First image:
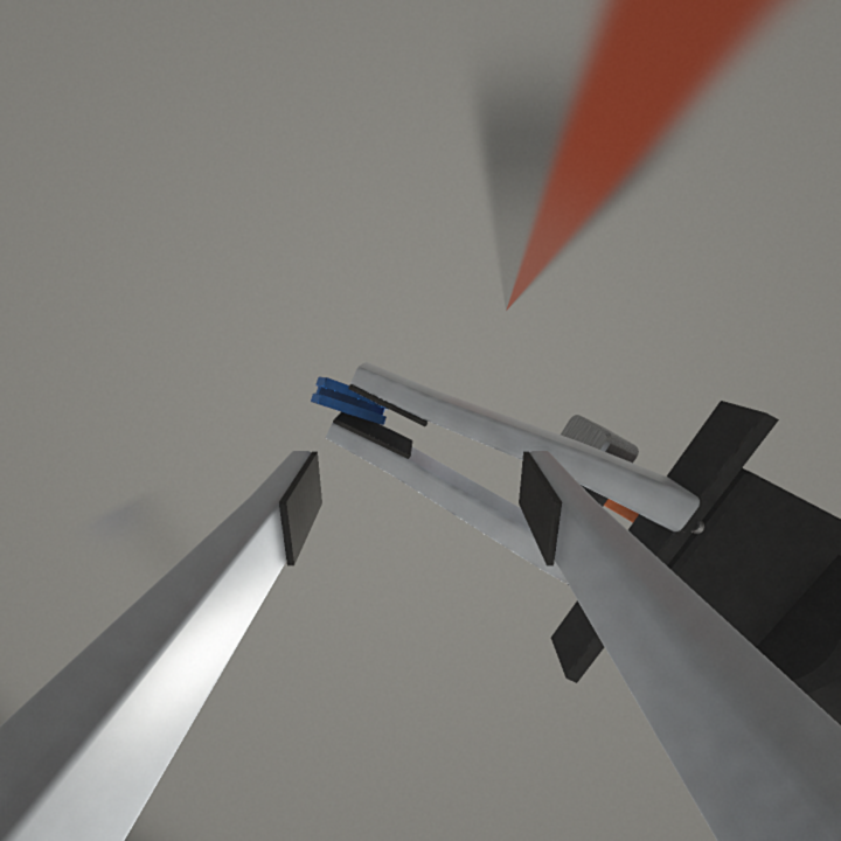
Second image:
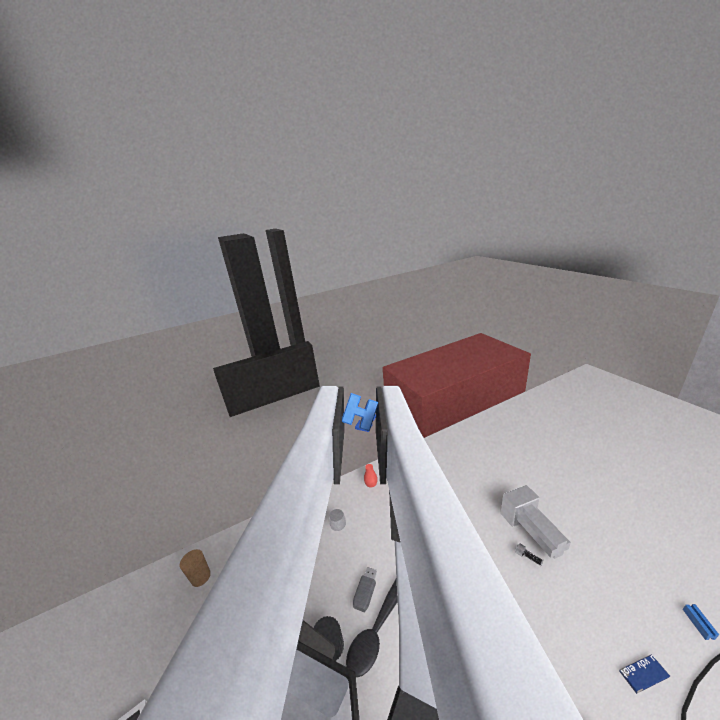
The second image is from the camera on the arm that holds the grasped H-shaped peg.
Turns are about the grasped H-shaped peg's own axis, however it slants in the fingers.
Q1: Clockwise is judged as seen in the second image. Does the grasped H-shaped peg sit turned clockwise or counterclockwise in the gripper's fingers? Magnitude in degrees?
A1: 19 deg clockwise
